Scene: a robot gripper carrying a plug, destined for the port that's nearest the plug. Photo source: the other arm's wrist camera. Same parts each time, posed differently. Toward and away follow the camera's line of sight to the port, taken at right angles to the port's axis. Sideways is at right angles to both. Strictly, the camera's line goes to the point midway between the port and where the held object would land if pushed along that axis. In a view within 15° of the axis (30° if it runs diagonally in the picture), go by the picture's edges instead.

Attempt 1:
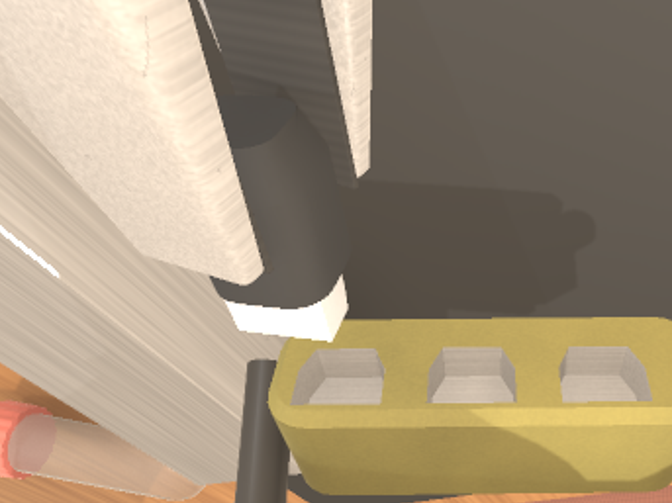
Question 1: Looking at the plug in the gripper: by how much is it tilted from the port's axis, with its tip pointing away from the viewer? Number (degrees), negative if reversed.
0

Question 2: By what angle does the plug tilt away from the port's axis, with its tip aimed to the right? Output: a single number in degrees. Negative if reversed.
0

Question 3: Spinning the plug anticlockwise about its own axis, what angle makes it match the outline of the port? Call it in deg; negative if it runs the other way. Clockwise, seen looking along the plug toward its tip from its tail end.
10
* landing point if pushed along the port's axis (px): [320, 366]

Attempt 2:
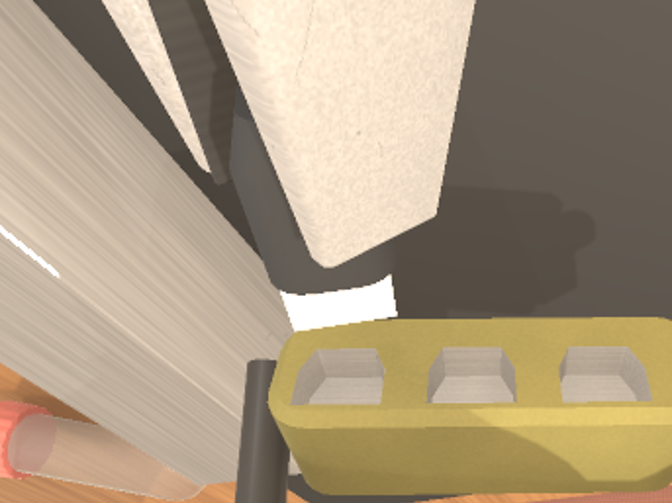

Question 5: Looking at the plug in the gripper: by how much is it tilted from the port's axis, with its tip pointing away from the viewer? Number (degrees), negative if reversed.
-1

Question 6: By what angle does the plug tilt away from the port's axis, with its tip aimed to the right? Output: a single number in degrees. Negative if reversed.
-1

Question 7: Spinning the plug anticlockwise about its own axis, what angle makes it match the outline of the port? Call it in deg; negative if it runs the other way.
-13
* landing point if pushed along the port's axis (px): [362, 369]

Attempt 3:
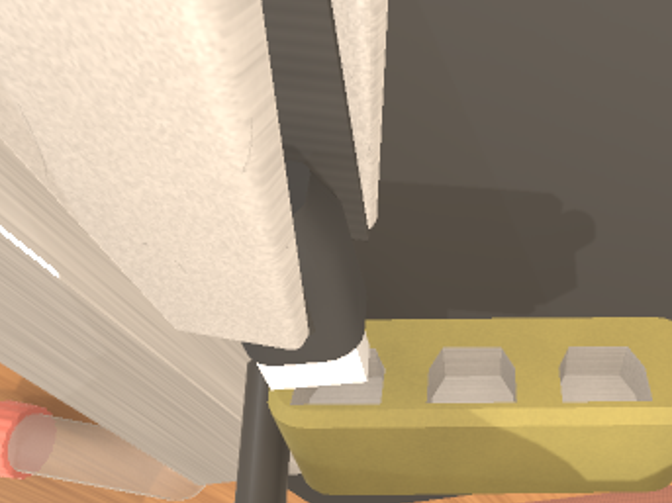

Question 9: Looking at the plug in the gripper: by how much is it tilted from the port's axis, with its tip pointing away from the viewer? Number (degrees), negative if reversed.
0

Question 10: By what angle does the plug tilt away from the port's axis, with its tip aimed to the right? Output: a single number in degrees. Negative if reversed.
2

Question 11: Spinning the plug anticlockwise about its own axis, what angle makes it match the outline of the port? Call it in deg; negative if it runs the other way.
-4
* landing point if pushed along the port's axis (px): [333, 387]
